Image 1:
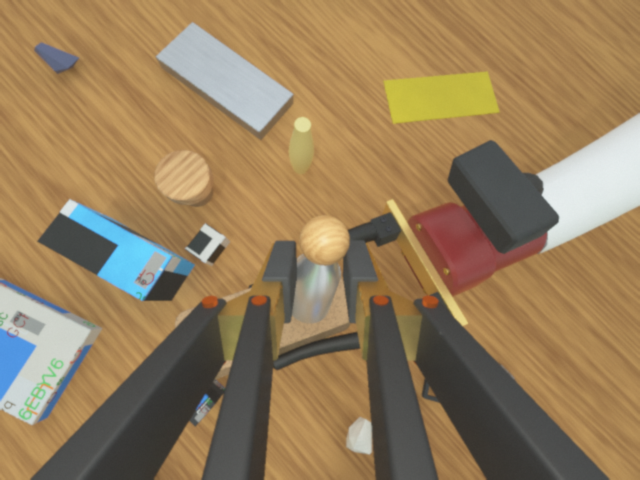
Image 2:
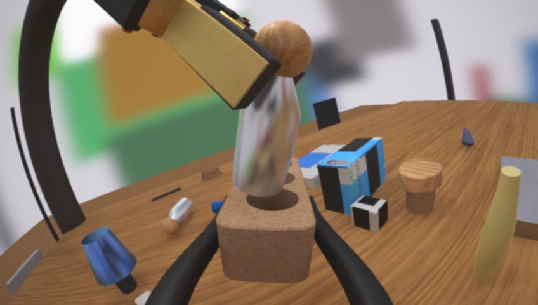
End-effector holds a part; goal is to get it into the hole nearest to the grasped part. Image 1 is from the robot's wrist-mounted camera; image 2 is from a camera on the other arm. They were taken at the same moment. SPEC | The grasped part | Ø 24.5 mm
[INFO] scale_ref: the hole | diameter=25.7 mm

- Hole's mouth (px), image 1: (304, 298)
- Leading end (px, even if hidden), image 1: (308, 304)
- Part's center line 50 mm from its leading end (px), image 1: (321, 251)
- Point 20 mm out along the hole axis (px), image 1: (301, 289)
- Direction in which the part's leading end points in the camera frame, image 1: [-0.14, 0.64, 0.76]
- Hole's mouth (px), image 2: (272, 198)
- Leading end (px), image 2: (258, 180)
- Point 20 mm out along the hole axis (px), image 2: (272, 158)
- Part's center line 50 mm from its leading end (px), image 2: (278, 70)
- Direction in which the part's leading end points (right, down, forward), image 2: [-0.17, 0.87, 0.47]
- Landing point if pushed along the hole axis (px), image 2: (258, 198)
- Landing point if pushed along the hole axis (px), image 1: (309, 307)
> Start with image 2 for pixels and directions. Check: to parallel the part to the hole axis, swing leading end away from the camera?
No
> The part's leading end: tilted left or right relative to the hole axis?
Left
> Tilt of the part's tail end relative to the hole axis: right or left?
Right
